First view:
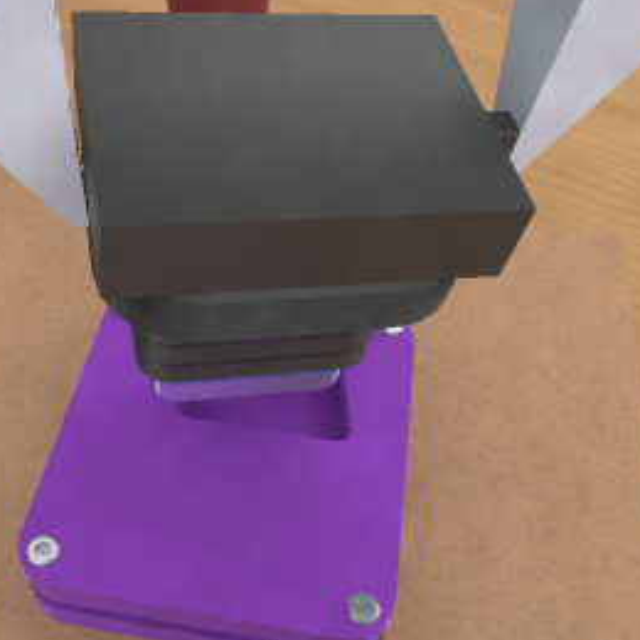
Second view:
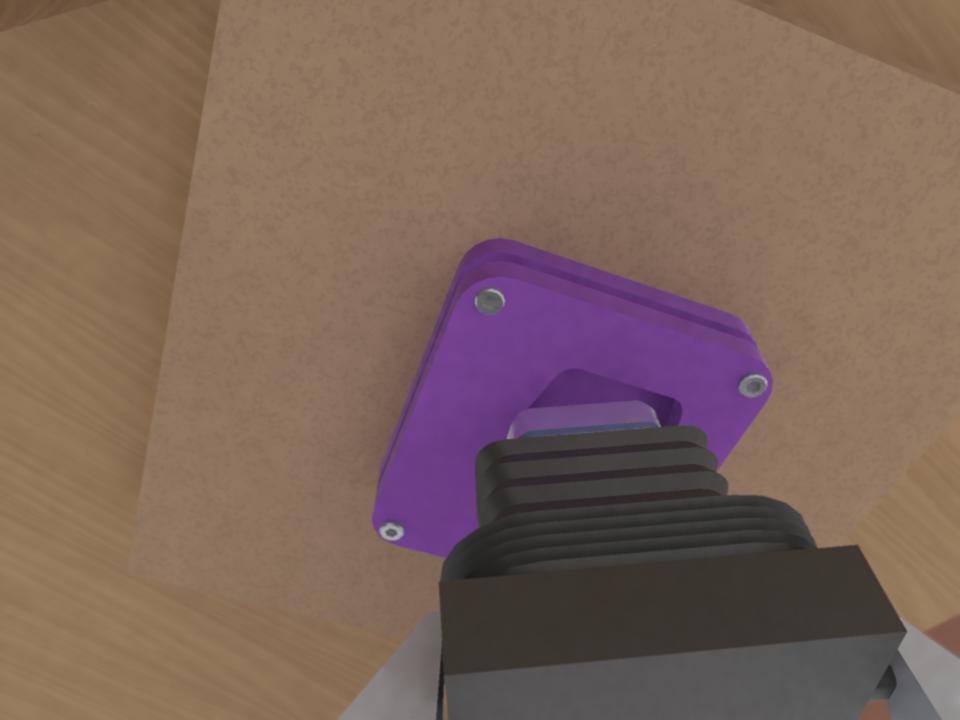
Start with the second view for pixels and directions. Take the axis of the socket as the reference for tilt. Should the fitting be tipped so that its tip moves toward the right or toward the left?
Its tip should move toward the right.
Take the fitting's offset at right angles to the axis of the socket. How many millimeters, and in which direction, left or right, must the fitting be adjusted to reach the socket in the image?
5.4 mm, right
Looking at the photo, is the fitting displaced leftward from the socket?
Yes
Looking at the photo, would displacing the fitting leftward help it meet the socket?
No
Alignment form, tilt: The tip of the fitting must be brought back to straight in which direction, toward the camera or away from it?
The tip must be brought back 6° away from the camera.
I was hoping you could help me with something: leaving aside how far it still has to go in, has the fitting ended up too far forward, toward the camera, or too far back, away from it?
forward
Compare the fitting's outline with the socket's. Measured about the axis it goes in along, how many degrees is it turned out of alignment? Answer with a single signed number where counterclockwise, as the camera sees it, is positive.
+21 degrees
